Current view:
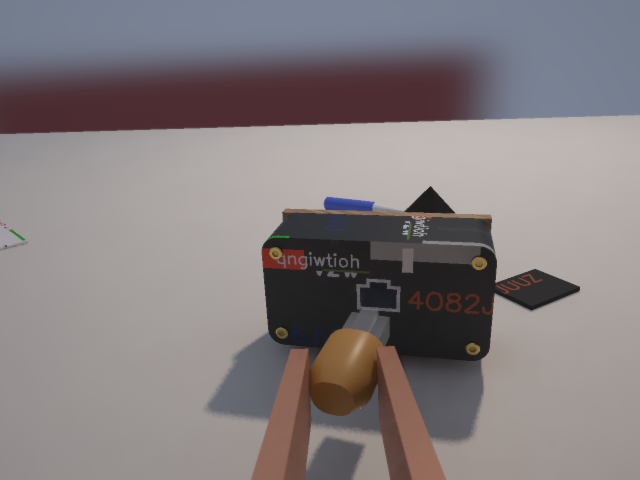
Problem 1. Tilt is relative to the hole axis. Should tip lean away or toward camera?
away
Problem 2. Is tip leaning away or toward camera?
toward
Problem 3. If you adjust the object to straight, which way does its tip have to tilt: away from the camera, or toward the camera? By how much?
Away from the camera, 3 degrees
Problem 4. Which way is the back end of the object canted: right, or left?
It's canted left.
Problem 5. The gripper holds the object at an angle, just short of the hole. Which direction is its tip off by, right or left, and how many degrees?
Right, 7 degrees
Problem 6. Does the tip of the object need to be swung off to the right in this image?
No.
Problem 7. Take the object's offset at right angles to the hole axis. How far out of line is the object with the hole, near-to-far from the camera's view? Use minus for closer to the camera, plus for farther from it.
-1.6 mm
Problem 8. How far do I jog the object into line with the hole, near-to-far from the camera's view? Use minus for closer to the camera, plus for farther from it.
+1.6 mm
